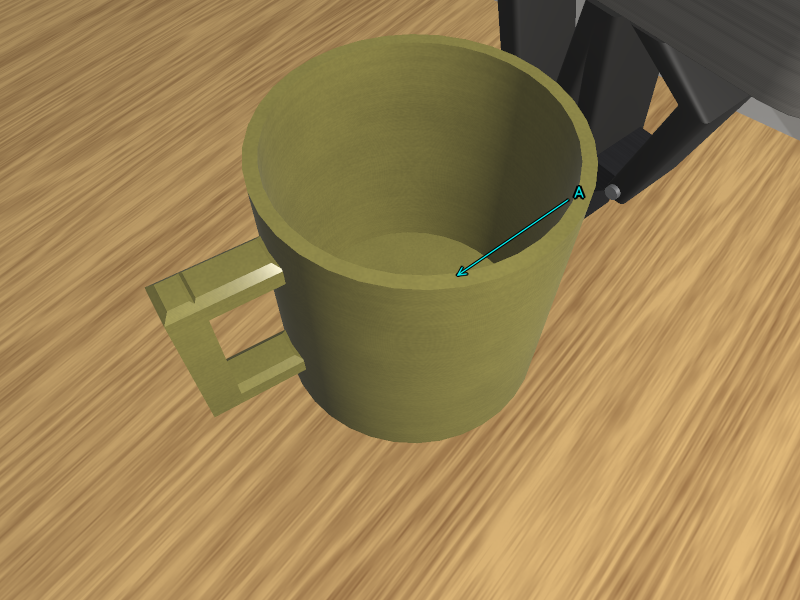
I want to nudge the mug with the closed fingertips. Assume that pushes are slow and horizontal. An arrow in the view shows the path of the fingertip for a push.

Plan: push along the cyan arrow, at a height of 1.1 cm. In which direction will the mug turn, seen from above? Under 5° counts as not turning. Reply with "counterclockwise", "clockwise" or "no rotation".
no rotation

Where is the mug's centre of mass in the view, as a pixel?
[396, 274]
